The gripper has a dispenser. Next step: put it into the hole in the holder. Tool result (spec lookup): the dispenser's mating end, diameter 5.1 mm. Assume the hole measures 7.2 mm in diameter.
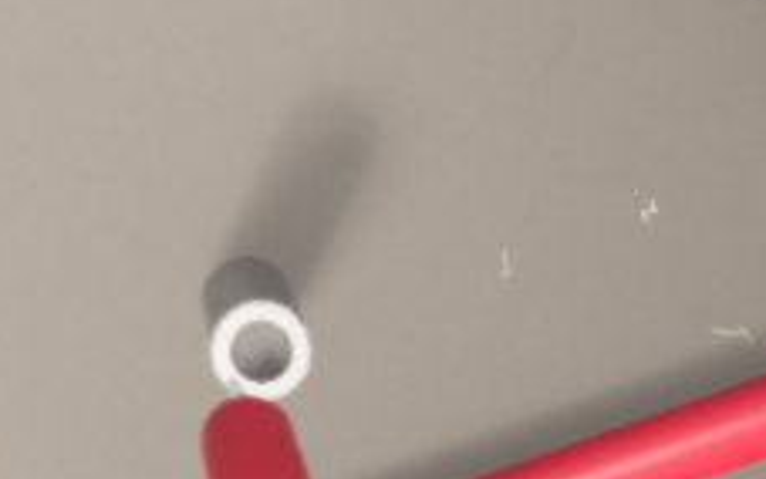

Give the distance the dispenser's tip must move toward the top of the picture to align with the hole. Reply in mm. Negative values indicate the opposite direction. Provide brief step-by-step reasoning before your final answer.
Tip at (232, 381), hole at (261, 351)
Gap along the axis ≈ 22.5 mm
Pushed straight in, it lands at (220, 331)
Its miss has a component of 19.8 px toward the top of the picture
Scale that way ≈ 8.93 px/mm
Offset = 19.8 / 8.93 = 2.2 mm
=> -2.2

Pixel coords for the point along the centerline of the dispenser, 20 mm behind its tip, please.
(245, 434)

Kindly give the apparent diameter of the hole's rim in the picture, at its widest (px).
65

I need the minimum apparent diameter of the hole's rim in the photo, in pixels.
64

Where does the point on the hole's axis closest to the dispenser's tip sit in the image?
(276, 403)

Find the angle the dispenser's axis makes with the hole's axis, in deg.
0

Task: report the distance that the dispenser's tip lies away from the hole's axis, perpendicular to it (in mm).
5.1
